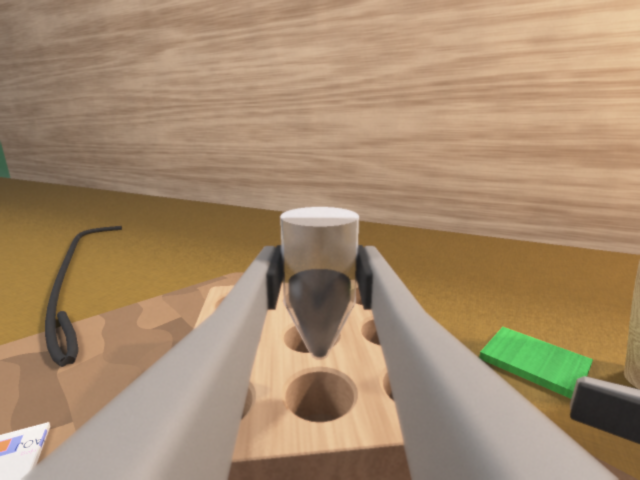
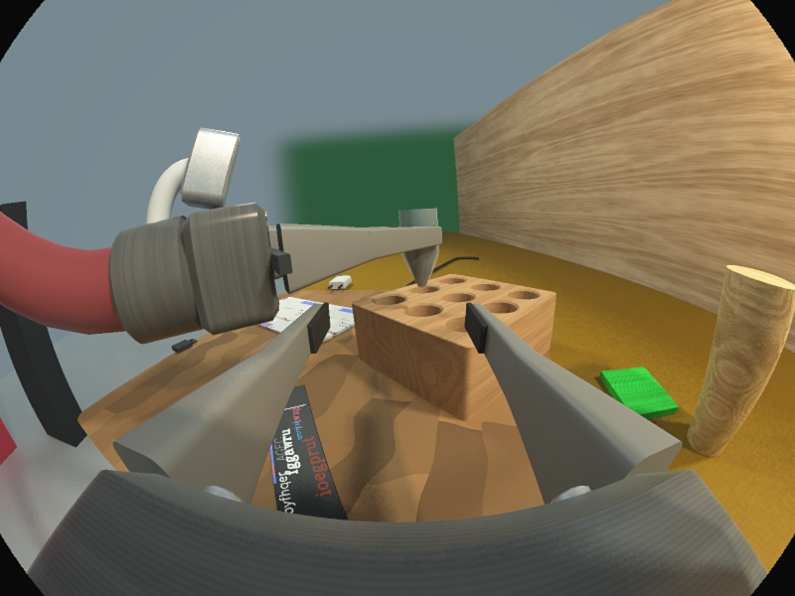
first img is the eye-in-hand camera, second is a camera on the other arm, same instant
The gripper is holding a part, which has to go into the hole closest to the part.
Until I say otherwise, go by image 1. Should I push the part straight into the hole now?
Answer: Yes. It's lined up and straight, so slide it straight in.
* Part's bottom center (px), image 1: (319, 354)
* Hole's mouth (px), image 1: (319, 391)
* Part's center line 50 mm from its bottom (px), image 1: (319, 233)
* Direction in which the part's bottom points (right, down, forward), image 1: [0.00, 0.95, 0.31]
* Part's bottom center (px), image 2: (422, 286)
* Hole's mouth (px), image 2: (423, 309)
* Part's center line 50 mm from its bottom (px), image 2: (418, 218)
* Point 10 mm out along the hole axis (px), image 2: (422, 296)
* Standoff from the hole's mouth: 17.6 mm
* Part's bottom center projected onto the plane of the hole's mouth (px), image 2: (423, 309)
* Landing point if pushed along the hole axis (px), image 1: (319, 391)
